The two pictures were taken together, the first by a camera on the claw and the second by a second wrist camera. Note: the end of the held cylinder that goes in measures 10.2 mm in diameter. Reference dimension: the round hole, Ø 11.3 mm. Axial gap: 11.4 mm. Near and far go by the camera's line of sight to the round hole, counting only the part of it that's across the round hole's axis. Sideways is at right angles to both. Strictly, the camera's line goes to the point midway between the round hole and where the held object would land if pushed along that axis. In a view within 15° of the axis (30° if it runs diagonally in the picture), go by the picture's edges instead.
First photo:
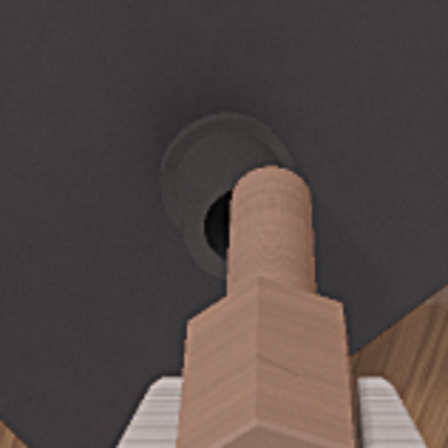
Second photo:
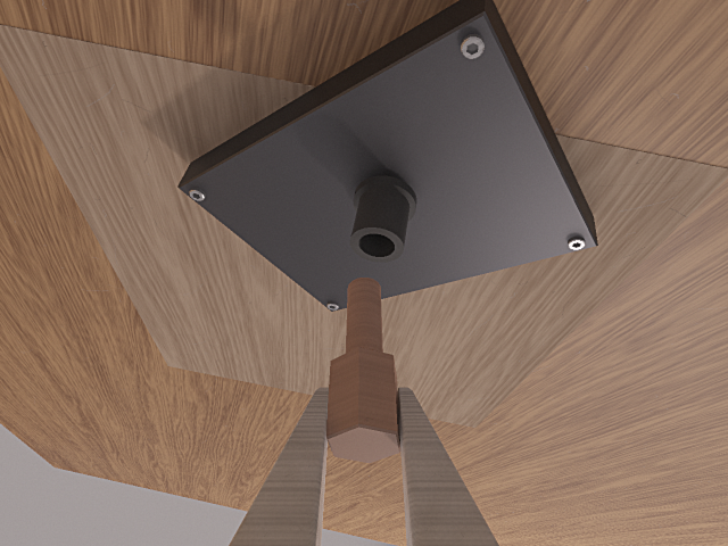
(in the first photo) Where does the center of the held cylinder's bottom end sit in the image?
(271, 201)

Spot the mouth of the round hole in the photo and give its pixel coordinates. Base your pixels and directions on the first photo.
(244, 225)

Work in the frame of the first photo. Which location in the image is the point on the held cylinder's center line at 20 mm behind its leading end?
(271, 295)

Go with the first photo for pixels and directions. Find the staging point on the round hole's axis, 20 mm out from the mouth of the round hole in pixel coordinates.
(266, 286)

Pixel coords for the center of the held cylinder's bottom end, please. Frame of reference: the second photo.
(364, 289)

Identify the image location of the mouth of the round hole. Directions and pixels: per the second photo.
(376, 245)

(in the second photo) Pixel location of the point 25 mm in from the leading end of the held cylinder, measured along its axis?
(364, 355)

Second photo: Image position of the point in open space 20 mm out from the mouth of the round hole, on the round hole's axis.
(366, 300)

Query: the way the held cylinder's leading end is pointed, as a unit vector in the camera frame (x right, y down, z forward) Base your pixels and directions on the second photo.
[0.00, -0.69, 0.72]

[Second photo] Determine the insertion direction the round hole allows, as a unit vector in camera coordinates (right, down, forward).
[0.16, -0.80, 0.57]

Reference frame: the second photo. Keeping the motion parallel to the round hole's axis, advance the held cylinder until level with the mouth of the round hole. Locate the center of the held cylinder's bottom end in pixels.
(370, 260)

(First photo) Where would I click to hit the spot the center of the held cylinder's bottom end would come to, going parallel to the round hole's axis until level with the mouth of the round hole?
(258, 172)

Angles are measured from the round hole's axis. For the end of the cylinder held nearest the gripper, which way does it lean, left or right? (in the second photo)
right

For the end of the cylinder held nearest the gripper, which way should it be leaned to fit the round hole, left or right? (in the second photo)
left

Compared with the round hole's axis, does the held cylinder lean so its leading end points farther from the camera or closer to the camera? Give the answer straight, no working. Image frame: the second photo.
Farther

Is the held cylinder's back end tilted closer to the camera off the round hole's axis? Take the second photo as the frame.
Yes

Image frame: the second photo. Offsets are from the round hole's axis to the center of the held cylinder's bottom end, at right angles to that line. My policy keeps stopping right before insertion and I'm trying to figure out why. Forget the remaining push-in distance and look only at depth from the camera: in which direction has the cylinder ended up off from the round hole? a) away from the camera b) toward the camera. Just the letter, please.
a

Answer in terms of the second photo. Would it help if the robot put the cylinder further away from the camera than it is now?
No
